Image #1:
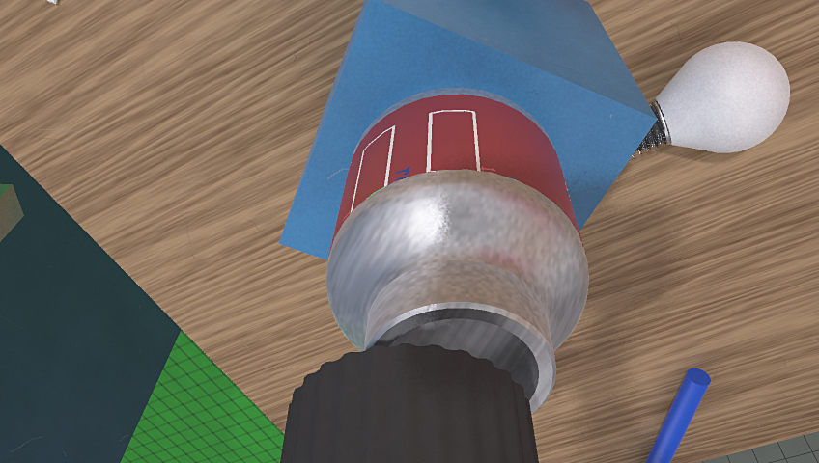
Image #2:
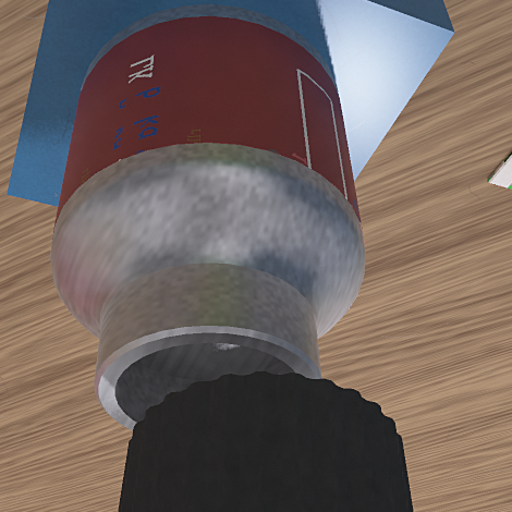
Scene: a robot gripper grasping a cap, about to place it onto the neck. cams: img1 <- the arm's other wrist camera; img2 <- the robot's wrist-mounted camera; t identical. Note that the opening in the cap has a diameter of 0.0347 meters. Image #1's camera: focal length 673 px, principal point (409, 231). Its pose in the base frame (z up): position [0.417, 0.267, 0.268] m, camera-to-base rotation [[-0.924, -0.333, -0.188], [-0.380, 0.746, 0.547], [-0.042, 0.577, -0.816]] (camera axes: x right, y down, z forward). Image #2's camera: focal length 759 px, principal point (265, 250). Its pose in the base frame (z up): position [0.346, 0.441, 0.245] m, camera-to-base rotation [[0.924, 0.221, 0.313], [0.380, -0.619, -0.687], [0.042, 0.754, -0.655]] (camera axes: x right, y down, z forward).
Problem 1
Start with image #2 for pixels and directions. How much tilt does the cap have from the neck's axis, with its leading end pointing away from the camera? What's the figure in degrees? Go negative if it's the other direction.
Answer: +7
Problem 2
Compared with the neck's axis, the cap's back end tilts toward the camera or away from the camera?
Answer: toward
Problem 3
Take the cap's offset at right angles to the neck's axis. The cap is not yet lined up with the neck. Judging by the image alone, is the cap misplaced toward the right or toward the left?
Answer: Toward the right
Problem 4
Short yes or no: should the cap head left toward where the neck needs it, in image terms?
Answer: Yes
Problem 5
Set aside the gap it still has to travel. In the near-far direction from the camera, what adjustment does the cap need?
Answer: Move it nearer the camera.
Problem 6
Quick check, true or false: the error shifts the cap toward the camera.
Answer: False
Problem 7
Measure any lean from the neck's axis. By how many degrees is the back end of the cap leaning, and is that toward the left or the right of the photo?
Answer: 3°, toward the left.
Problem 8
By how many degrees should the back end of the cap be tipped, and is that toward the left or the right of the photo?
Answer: 3°, toward the right.
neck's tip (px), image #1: (458, 378)
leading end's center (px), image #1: (409, 418)
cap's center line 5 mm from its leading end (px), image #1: (409, 446)
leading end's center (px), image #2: (265, 457)
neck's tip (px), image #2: (209, 395)
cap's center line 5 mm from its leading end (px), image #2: (265, 489)
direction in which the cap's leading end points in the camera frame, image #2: [0.00, -0.67, 0.74]
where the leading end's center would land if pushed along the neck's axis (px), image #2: (263, 396)
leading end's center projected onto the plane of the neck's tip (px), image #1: (411, 373)
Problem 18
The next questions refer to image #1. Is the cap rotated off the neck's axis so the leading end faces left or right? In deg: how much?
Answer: 2° left
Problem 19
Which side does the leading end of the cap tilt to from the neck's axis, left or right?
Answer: left
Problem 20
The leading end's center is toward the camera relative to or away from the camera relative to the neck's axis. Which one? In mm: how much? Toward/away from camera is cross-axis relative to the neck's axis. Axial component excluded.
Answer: 1 mm toward
